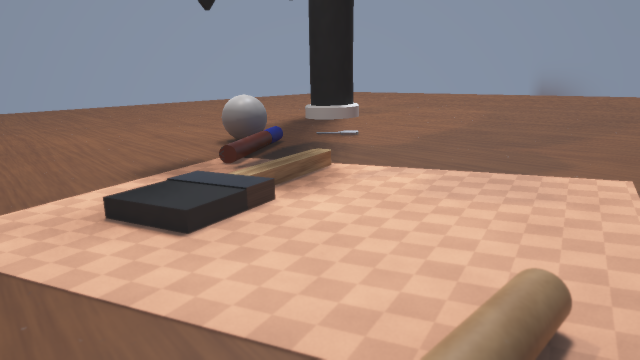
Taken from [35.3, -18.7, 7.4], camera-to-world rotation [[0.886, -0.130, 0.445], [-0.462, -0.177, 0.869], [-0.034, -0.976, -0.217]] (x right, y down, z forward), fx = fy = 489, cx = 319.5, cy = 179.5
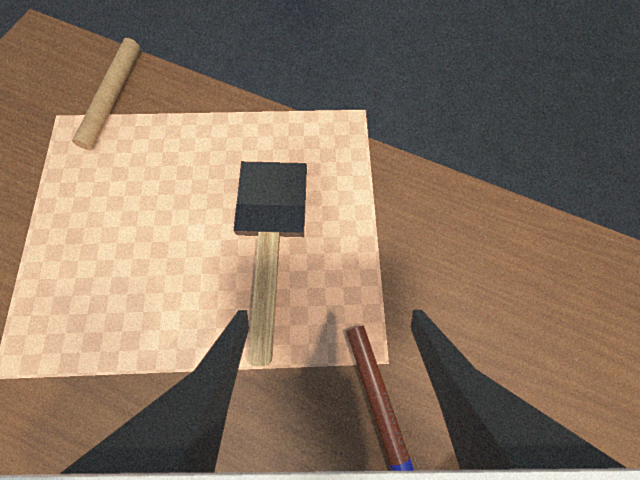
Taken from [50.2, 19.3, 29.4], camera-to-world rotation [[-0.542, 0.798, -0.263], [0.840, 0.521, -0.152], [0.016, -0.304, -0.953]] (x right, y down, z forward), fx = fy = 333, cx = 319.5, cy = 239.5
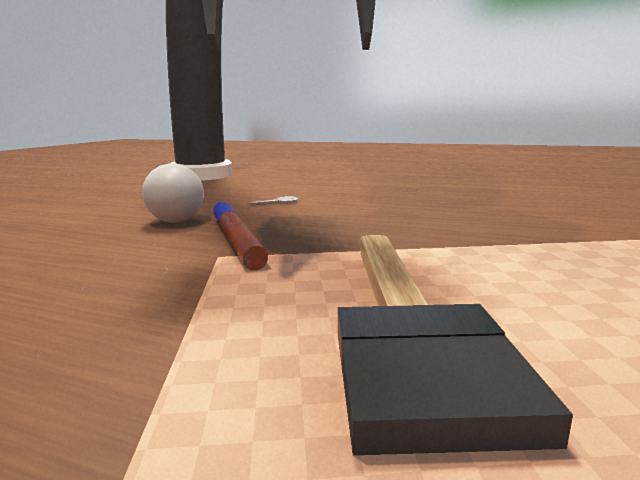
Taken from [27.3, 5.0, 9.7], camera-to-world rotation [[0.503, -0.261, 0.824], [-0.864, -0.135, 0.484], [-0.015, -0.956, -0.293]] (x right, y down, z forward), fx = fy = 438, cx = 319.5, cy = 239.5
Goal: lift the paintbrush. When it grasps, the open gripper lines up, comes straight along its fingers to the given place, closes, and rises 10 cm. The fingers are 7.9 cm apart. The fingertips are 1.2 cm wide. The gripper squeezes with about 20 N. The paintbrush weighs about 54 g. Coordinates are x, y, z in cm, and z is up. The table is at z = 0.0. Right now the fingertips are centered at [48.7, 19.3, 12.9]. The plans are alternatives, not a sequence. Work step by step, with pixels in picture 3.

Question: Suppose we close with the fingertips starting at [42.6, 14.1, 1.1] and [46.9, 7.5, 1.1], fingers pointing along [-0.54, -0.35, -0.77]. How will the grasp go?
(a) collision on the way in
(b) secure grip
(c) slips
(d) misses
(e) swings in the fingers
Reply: Open fingertips: [319, 307] and [493, 300]
Their height above the table: 1.1 cm
Way in: clear.
The fingers overlap it by 0.6 cm from their tips.
Width at the pads: 1.7 cm
Once gripped, the pads press on it head-on.
Weight: about 54 g
Center of mass: [410, 323]
The pads can hold that.
Answer: b

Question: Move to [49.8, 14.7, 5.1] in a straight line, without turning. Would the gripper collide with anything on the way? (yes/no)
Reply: Path of the gripper's tip: [290, 43] to [374, 191]
Height above the table: 12.9 cm to 5.1 cm
Nothing is in the way.
Answer: no
